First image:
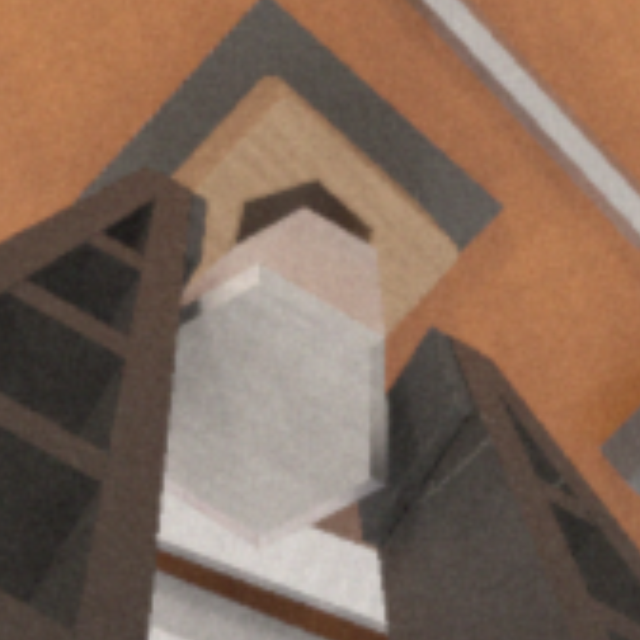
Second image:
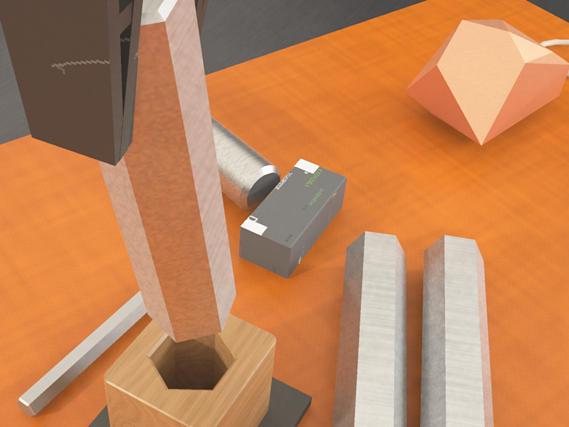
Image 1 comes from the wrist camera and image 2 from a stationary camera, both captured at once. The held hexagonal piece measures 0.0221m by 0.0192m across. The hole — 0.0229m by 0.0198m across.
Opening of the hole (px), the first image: (300, 253)
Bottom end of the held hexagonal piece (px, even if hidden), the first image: (305, 287)
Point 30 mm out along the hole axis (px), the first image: (321, 303)
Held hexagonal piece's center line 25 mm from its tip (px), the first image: (297, 308)
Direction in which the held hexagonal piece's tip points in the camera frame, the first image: [0.19, 0.04, 0.98]
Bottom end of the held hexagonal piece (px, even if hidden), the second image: (192, 306)
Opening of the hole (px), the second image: (192, 356)
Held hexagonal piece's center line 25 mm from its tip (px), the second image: (179, 247)
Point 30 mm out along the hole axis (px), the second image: (192, 280)
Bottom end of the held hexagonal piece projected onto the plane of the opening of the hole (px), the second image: (192, 360)
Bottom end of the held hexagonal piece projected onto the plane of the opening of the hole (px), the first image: (291, 252)
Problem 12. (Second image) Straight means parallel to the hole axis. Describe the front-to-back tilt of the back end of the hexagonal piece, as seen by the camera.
Leaning toward the camera
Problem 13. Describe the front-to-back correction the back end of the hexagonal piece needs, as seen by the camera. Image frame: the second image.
Leaning away from the camera
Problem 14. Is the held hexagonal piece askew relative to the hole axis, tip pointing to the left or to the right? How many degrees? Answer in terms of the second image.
7° right
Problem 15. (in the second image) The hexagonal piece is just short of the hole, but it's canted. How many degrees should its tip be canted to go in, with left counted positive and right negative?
+7°
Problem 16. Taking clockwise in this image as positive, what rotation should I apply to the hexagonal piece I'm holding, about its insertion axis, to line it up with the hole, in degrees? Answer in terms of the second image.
+13°
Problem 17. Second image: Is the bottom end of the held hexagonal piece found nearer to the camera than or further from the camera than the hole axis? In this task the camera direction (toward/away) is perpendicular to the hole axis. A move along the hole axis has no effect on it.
Nearer
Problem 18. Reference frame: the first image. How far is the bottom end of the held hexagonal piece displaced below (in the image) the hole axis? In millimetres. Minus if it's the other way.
-0.1
